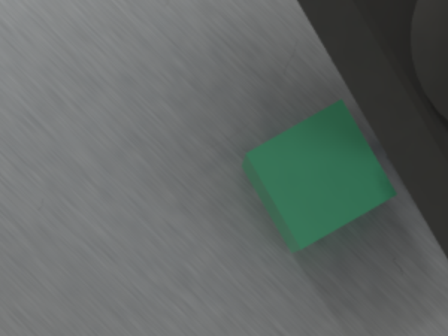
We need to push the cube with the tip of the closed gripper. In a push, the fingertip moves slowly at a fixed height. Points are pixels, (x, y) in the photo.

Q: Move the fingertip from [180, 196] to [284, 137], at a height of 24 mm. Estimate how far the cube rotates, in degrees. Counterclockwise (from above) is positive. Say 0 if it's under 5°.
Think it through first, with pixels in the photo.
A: In the photo, it goes mostly right.
The center of mass is at [315, 179].
The push's line passes above the center of mass.
Pushing right, above the center of mass, turns it clockwise.
Answer: -35
